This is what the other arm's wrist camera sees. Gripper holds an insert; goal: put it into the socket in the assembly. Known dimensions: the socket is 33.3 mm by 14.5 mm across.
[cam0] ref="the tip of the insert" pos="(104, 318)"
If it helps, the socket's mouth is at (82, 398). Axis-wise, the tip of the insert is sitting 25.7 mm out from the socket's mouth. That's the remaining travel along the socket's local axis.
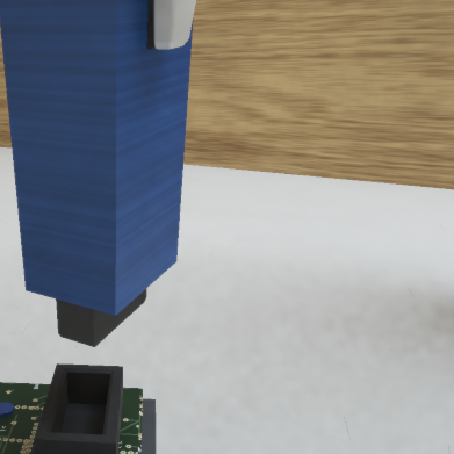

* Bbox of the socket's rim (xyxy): [50, 369, 110, 432]
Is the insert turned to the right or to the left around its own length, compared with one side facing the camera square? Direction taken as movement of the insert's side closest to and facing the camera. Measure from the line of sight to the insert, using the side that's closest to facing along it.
Left
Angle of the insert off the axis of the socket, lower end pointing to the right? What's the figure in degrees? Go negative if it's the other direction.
0.6
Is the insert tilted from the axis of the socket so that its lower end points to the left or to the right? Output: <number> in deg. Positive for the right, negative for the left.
0.6
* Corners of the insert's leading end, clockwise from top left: (60, 336), (113, 293), (144, 301), (94, 347)
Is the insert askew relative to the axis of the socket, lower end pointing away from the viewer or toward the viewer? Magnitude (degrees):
Away, 4.8°
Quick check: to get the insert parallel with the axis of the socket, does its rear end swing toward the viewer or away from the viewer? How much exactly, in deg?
Away, 4.8°
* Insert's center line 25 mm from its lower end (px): (103, 234)
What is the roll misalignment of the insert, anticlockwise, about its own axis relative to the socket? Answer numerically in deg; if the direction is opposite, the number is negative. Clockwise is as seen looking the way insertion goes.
-26.0
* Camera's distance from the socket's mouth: 16.8 cm
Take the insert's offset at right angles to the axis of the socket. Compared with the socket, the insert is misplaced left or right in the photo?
Right
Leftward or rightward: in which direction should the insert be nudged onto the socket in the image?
Leftward
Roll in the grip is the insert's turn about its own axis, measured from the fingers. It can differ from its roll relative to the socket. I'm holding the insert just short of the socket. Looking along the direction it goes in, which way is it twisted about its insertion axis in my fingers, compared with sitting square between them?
Clockwise
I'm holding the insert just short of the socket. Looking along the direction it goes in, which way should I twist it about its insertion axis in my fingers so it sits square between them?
Counterclockwise
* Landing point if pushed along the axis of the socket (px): (104, 395)
